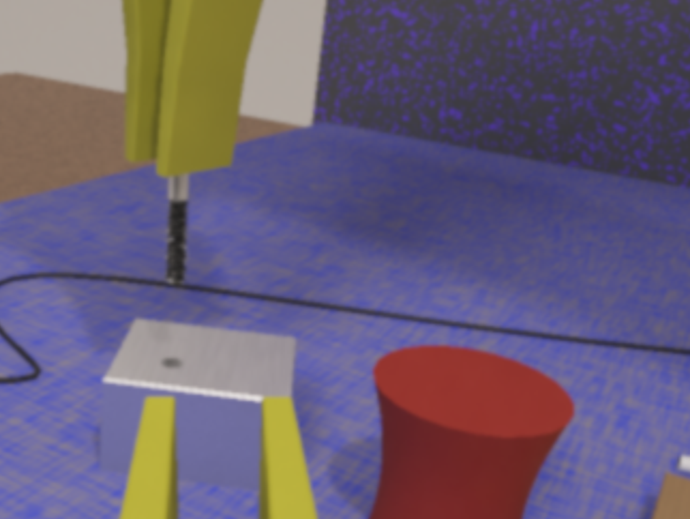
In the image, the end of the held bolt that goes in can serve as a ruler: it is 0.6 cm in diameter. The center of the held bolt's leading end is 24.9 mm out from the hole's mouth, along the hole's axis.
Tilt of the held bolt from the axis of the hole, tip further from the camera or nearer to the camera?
nearer
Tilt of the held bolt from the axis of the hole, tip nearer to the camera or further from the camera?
nearer
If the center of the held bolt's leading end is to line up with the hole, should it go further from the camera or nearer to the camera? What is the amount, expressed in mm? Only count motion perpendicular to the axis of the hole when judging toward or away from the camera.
further, 0.5 mm
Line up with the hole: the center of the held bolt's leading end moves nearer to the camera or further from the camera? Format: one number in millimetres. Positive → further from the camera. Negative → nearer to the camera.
0.5
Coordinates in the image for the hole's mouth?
(172, 362)
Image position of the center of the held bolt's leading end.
(175, 281)
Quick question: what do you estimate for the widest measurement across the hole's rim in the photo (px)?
23 px
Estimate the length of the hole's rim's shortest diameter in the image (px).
10 px
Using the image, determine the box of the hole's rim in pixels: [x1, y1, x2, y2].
[160, 357, 183, 368]
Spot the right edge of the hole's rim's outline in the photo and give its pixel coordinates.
(183, 363)
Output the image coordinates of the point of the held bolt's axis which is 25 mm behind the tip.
(178, 189)
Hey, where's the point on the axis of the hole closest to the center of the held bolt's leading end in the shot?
(177, 280)
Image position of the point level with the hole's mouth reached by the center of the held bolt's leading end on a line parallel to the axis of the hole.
(169, 363)
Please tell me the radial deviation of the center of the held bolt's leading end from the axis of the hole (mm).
0.8 mm
